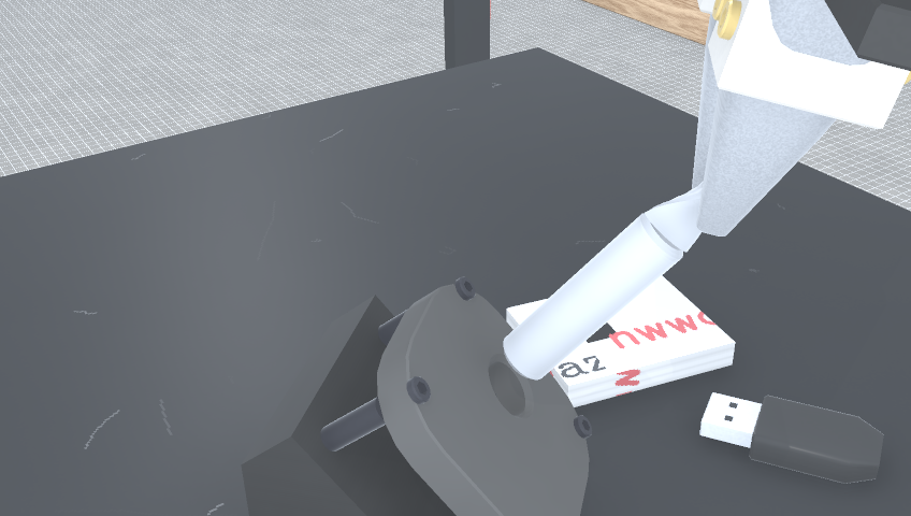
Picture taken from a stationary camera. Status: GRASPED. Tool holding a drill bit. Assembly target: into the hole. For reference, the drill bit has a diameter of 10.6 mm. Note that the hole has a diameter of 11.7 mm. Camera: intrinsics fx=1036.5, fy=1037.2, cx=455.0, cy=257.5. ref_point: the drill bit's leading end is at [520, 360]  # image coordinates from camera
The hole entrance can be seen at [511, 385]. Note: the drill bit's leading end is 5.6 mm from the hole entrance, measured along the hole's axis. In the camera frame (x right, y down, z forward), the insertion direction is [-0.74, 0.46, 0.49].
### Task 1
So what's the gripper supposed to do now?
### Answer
Tilt the drill bit's back end 11° toward the bottom of the picture, pivoting on its leading end. Shift the drill bit 3.6 mm toward the bottom of the picture and 1.9 mm away from the viewer. Then guide it straight in.

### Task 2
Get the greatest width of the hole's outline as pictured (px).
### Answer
59 px

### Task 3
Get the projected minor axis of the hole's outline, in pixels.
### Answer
29 px

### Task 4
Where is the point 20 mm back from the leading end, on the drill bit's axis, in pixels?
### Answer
[590, 298]

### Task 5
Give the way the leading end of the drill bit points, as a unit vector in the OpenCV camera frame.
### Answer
[-0.63, 0.62, 0.47]

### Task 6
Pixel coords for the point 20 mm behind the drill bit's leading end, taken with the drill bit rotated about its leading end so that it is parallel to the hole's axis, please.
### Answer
[603, 316]

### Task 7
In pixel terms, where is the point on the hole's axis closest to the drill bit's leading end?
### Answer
[533, 374]

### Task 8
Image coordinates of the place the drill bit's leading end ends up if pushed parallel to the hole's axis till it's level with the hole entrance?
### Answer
[498, 372]
